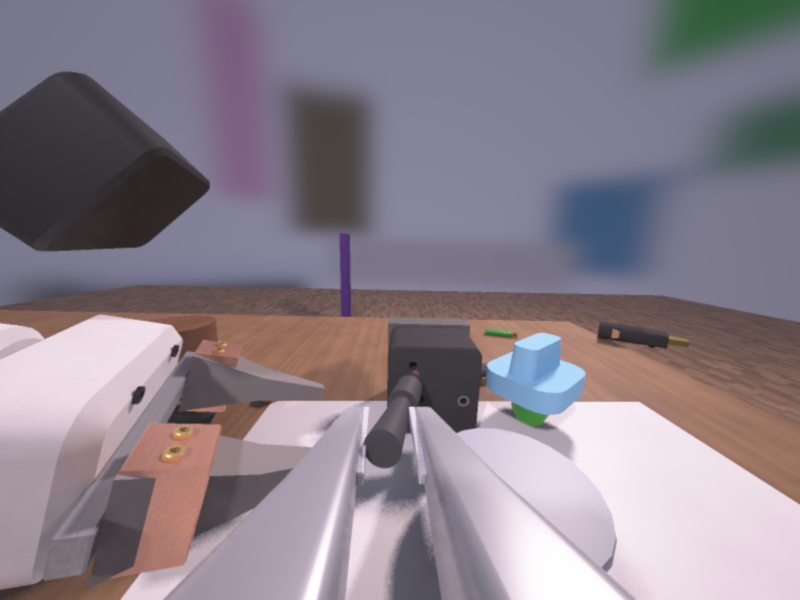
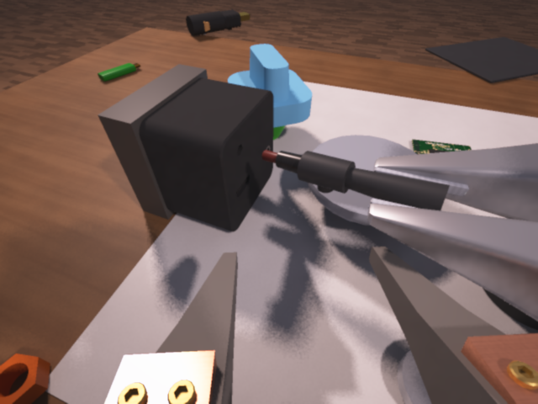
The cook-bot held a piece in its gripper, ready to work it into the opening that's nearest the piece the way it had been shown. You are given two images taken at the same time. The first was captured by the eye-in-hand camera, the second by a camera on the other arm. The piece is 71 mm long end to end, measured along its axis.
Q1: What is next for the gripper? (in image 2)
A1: Tilt the piece's rear end 13 deg further from the camera, pivoting on its tip. Shift the piece 0.7 mm toward the bottom of the picture. Then slide it straight in.
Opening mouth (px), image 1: (413, 365)
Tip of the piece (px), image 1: (415, 374)
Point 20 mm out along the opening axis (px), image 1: (414, 382)
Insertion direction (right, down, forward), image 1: [0.01, -0.20, 0.98]
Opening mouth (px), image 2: (240, 150)
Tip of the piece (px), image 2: (264, 155)
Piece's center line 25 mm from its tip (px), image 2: (315, 168)
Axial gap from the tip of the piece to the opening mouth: 11.9 mm
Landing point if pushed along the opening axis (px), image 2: (240, 148)
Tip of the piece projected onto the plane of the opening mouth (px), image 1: (414, 365)

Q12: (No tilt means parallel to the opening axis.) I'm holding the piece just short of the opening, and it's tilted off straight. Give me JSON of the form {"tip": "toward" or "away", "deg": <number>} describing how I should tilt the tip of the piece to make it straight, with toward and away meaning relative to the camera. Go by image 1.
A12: {"tip": "toward", "deg": 9}

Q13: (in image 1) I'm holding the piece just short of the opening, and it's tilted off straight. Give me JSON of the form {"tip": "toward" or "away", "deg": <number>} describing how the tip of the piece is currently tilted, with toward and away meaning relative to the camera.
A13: {"tip": "away", "deg": 9}
